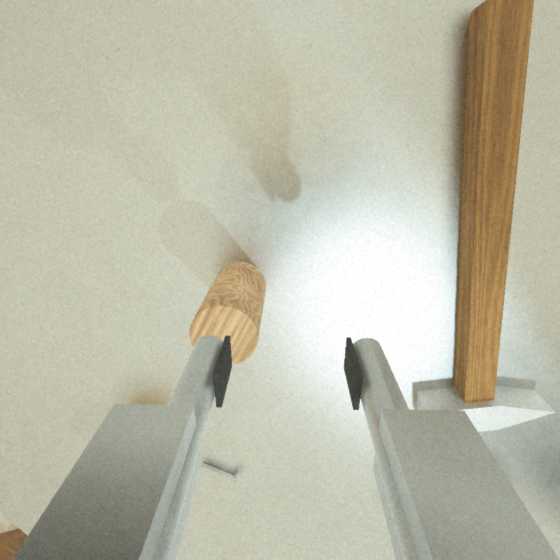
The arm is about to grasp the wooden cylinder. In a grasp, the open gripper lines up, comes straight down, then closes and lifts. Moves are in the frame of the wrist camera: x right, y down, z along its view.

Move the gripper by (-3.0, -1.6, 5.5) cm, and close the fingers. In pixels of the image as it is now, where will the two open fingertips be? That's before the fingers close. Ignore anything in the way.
(193, 303) and (275, 304)

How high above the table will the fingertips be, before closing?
3.1 cm

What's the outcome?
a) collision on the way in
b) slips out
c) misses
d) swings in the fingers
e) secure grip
e

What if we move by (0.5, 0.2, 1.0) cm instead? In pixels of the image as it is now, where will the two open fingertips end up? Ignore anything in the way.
(244, 351) and (350, 353)

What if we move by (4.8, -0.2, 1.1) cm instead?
(340, 341) and (446, 343)

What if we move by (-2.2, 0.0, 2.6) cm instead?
(195, 339) and (290, 341)

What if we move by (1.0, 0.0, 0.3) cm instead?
(256, 349) and (367, 350)
